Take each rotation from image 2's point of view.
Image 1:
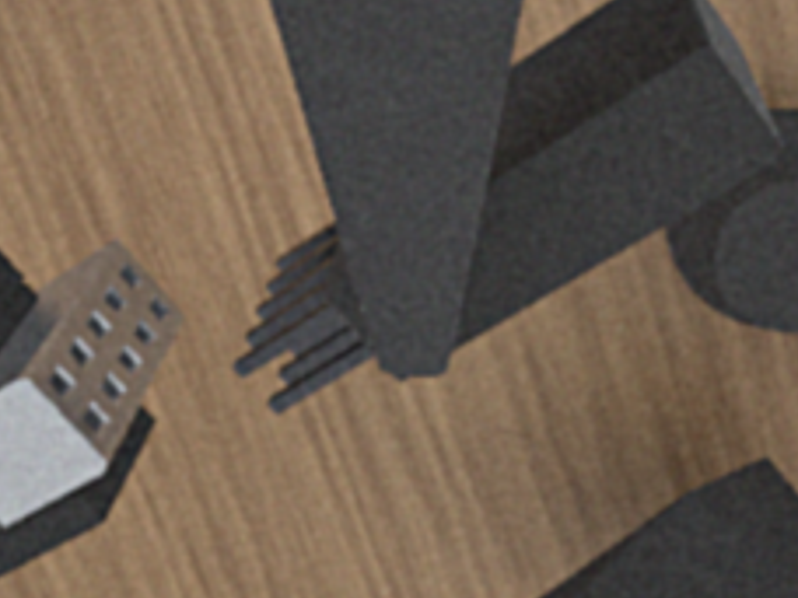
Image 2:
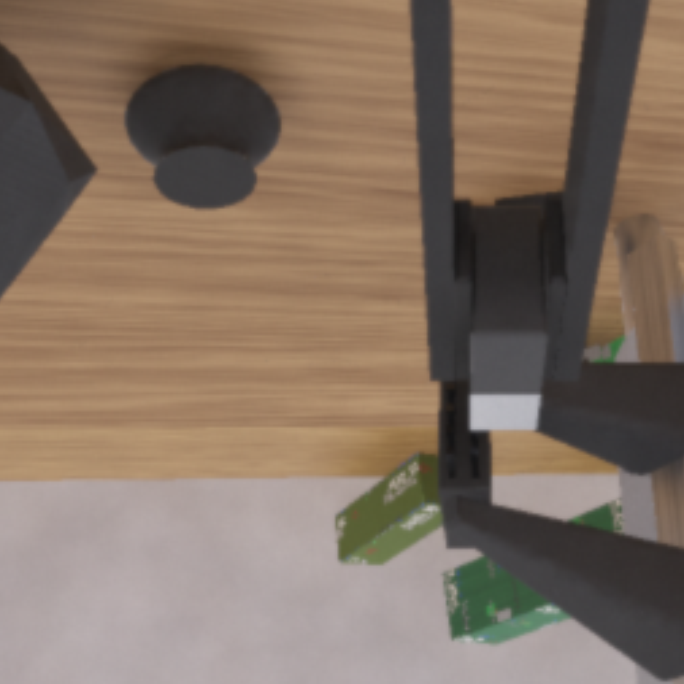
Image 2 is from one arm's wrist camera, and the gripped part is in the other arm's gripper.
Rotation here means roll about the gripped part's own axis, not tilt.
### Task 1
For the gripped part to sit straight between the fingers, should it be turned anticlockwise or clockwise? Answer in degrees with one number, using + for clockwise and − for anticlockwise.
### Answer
0
